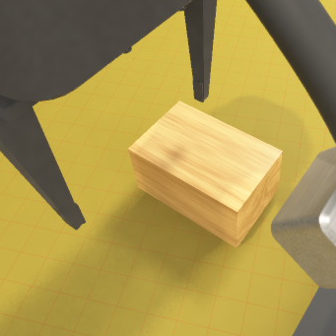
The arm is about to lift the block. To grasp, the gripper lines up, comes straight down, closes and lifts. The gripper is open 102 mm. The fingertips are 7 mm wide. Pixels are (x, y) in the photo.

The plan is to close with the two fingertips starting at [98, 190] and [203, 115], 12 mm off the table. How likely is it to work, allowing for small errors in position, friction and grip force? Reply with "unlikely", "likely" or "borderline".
unlikely
